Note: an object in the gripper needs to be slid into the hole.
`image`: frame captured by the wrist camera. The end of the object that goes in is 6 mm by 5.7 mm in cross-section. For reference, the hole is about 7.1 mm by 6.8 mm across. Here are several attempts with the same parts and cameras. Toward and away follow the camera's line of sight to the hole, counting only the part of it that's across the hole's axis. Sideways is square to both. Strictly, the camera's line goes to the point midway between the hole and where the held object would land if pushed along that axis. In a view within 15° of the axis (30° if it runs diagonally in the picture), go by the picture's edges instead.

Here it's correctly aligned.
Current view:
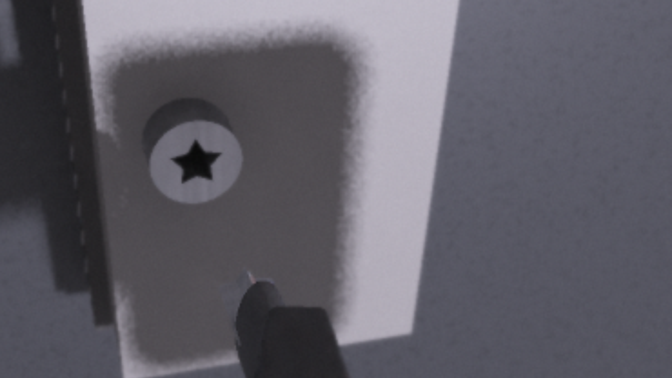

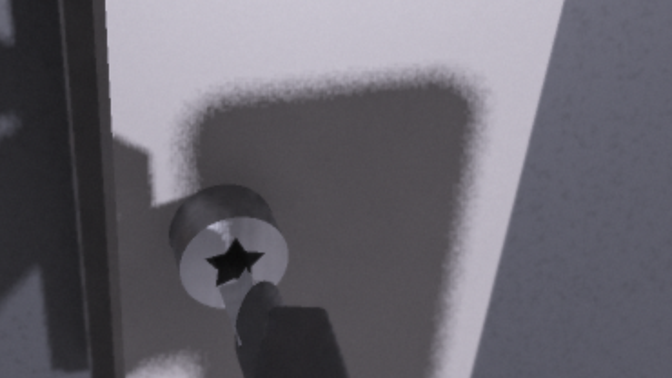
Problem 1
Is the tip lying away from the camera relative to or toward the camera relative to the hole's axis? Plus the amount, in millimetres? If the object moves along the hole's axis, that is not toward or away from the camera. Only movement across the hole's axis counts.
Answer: away, 0.1 mm

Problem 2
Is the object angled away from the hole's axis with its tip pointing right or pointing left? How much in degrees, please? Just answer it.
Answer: 0 degrees

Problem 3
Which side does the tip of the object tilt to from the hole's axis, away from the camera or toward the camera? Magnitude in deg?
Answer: 0 degrees

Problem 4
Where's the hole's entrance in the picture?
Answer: (234, 264)

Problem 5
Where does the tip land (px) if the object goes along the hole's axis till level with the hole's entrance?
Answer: (234, 264)

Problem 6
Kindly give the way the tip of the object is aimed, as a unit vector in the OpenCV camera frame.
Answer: [-0.28, -0.55, 0.79]

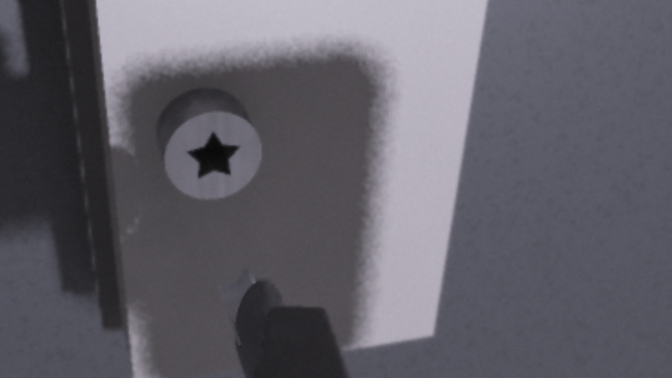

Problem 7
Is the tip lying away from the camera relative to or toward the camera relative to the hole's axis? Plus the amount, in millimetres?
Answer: away, 3.3 mm

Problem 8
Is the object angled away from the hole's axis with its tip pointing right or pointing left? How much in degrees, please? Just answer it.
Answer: 0 degrees

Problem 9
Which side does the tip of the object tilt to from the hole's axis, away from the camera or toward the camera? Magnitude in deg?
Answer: 0 degrees

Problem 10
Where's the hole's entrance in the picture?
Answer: (213, 156)

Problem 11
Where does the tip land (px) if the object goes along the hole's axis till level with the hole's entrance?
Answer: (204, 184)

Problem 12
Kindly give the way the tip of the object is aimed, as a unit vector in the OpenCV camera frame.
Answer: [-0.28, -0.55, 0.78]

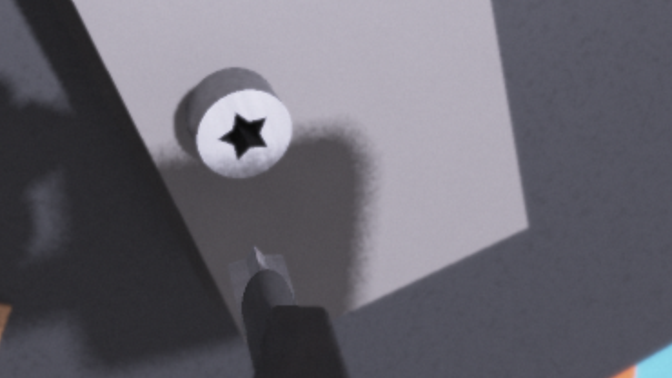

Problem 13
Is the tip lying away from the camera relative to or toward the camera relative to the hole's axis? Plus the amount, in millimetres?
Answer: away, 0.1 mm

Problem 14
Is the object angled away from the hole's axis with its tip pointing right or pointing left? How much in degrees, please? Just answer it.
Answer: right, 8 degrees

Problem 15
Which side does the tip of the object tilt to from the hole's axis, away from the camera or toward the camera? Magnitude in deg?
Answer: toward, 5 degrees

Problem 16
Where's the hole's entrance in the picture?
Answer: (245, 135)

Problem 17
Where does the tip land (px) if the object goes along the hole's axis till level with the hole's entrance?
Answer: (204, 157)

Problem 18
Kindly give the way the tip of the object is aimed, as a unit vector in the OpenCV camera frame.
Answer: [-0.22, -0.67, 0.71]

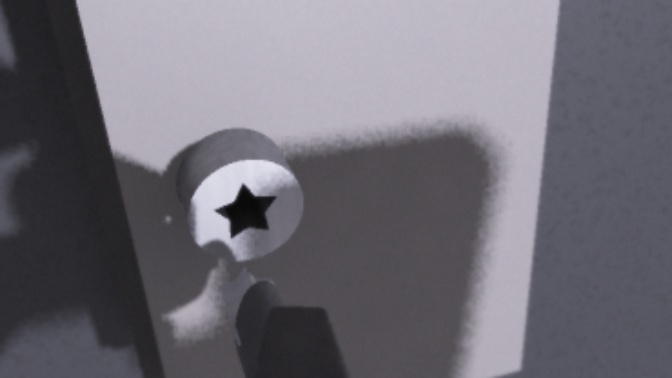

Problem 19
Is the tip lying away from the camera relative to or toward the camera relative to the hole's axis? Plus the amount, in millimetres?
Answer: away, 7.6 mm

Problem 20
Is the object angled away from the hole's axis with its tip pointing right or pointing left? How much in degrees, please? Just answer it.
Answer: 0 degrees

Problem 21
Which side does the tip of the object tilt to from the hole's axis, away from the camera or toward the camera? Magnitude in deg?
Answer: 0 degrees

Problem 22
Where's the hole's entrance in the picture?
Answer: (246, 212)

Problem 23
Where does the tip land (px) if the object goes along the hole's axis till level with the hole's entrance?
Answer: (239, 274)

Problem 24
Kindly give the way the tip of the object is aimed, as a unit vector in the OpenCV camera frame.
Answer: [-0.28, -0.56, 0.78]

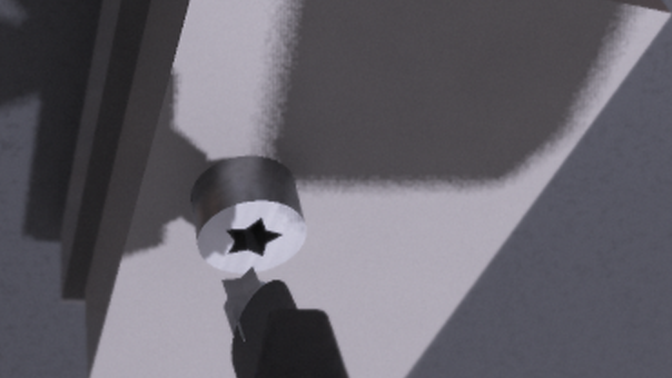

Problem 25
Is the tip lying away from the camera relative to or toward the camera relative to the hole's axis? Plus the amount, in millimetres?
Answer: toward, 0.5 mm

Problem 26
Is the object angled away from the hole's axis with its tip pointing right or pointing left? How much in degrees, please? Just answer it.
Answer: left, 7 degrees

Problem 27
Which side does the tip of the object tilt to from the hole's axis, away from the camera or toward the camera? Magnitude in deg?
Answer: away, 14 degrees

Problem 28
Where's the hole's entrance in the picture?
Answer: (252, 238)

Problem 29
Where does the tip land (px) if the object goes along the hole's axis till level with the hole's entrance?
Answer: (236, 238)

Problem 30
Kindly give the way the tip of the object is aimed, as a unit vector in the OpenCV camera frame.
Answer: [-0.28, -0.55, 0.78]

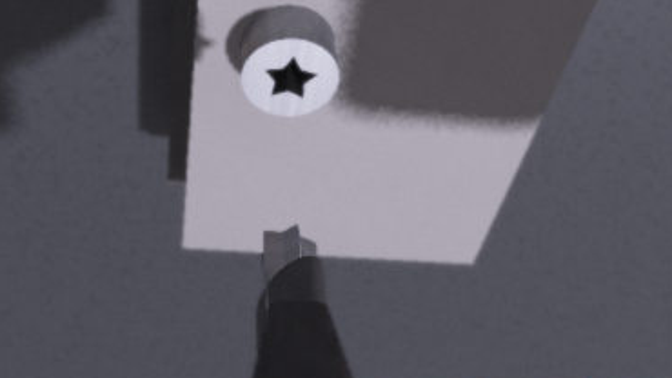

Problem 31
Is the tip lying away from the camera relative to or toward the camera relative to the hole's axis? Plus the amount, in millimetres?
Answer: toward, 2.6 mm

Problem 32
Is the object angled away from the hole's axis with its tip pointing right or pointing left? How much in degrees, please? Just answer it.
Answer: 0 degrees

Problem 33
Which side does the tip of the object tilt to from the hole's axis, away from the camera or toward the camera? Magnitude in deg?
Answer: away, 1 degree

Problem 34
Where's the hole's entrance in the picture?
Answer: (290, 79)

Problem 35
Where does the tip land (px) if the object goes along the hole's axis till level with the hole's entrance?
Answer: (277, 64)

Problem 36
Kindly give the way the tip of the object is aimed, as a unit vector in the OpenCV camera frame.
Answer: [-0.05, -0.75, 0.66]

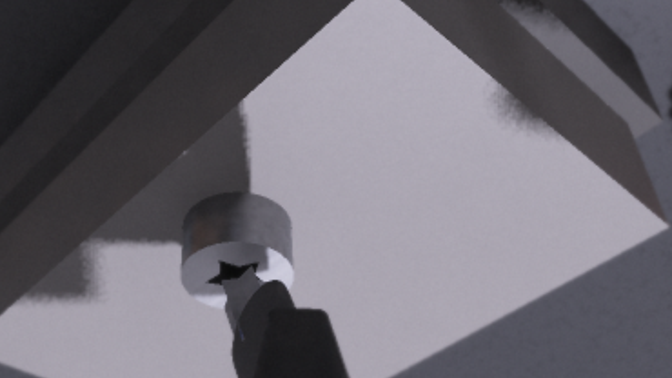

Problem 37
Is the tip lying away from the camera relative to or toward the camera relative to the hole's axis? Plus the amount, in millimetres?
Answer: toward, 1.1 mm

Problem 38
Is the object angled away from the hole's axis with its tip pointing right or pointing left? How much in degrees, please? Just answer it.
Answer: left, 13 degrees

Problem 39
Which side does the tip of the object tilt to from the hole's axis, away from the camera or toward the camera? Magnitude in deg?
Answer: away, 16 degrees

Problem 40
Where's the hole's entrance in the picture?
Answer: (237, 277)

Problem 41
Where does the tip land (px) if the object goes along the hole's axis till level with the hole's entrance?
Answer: (244, 271)

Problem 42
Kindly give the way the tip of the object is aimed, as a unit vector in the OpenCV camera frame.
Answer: [-0.28, -0.55, 0.78]
